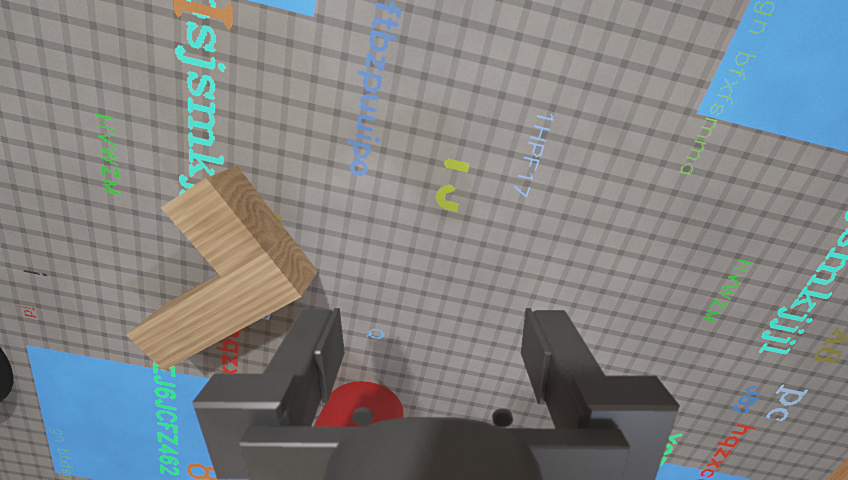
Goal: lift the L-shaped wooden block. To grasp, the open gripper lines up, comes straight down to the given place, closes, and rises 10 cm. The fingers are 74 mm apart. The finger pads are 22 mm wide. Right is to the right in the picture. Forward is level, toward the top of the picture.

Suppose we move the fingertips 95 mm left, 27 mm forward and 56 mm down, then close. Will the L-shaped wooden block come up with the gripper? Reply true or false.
true

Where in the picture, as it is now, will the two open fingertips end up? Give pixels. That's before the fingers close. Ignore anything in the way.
[184, 222] and [322, 221]

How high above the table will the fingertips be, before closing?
8 mm

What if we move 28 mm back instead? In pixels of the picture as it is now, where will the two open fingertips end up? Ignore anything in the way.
[347, 383] and [516, 384]

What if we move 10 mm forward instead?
[340, 310] and [525, 310]

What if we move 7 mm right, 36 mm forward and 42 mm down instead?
[369, 215] and [523, 215]

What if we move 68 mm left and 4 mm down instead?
[185, 323] and [357, 323]
